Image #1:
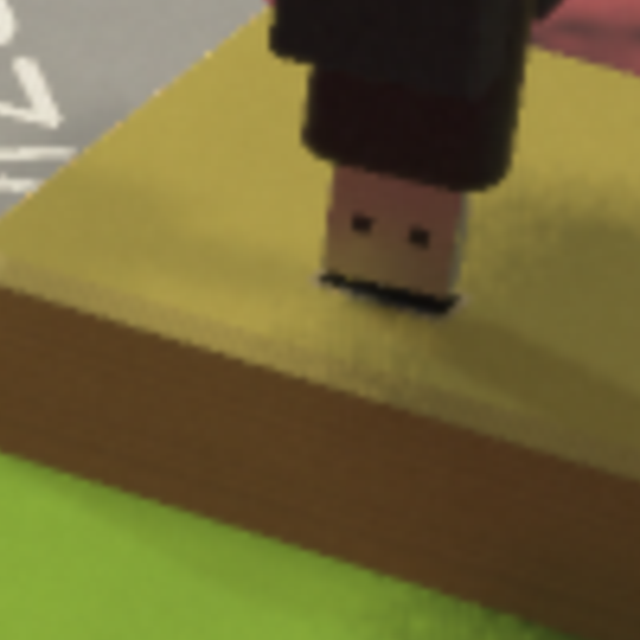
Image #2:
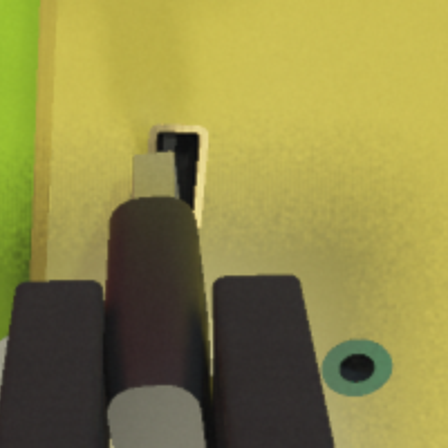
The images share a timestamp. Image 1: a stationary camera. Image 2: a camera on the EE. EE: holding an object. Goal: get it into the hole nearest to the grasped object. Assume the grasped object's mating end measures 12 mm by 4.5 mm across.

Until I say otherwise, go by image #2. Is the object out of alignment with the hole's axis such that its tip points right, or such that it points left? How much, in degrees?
1.4 degrees right
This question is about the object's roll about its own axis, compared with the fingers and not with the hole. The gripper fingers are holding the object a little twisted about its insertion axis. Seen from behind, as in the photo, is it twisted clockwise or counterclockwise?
Counterclockwise
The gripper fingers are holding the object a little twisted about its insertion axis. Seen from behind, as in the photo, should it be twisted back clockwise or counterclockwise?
Clockwise
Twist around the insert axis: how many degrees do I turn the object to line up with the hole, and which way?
10.2°, clockwise
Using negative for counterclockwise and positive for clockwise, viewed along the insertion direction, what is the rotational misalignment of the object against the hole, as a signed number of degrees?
-10.2°
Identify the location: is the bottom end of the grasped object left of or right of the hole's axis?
Left
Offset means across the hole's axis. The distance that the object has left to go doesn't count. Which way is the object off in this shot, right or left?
It's off to the left.
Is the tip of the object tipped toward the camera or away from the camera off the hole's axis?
Toward
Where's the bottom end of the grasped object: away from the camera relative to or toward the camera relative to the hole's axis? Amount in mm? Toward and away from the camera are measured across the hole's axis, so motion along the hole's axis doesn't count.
0.5 mm away
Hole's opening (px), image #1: [389, 290]
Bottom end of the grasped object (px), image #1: [390, 274]
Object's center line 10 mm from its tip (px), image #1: [402, 177]
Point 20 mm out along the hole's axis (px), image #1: [409, 90]
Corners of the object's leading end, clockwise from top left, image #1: [333, 248], [460, 278], [447, 301], [319, 271]
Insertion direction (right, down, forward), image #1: [-0.05, 0.83, 0.55]
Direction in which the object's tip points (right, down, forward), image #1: [-0.07, 0.81, 0.58]
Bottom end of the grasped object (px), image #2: [158, 197]
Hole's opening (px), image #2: [175, 179]
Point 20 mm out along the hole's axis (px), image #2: [183, 296]
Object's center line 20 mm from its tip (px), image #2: [159, 326]
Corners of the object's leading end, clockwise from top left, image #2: [132, 153], [173, 149], [184, 240], [144, 243]
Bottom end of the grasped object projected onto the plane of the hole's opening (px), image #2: [158, 184]
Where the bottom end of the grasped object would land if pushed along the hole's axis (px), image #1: [387, 300]
